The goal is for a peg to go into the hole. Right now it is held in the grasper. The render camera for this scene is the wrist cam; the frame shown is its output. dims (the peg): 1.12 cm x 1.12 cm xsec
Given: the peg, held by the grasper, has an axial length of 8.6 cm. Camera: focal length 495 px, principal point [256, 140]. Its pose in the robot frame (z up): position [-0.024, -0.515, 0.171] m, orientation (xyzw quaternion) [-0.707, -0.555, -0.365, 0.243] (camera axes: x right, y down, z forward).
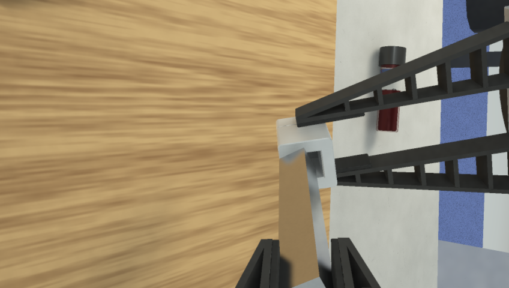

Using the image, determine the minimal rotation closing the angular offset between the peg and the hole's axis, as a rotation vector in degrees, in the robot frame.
[-2, 0, 0]

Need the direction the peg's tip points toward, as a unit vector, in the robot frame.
[-0.10, 0.82, -0.56]

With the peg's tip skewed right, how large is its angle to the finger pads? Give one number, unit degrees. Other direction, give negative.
-1

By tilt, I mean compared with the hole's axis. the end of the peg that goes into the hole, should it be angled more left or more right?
left

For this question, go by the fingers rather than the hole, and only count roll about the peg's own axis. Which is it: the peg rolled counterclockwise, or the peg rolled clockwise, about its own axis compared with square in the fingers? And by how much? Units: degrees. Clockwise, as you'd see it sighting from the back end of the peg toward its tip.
24° counterclockwise

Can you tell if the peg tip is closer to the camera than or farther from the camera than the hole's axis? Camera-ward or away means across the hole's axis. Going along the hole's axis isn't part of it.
closer

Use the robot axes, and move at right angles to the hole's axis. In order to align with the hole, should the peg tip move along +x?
yes

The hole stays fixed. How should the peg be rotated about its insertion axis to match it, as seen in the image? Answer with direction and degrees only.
clockwise 18 degrees

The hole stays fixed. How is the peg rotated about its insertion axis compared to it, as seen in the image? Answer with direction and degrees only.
counterclockwise 18 degrees

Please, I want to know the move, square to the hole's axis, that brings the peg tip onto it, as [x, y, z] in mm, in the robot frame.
[2.3, 2.7, 3.3]

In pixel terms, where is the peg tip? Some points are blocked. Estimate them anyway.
[297, 164]

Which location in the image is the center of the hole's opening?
[307, 166]

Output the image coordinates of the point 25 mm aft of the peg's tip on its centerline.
[299, 191]

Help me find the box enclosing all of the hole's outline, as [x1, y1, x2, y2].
[291, 151, 323, 181]

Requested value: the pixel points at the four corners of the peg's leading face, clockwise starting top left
[279, 158], [304, 147], [315, 170], [291, 181]

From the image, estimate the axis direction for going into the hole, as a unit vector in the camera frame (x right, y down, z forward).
[0.01, -0.34, 0.94]

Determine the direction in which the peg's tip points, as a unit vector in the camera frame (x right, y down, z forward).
[0.05, -0.35, 0.94]

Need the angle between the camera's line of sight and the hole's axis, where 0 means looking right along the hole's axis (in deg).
24

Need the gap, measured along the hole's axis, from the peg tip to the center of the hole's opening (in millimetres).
2.3

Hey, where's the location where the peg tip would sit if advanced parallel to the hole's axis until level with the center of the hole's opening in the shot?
[297, 162]
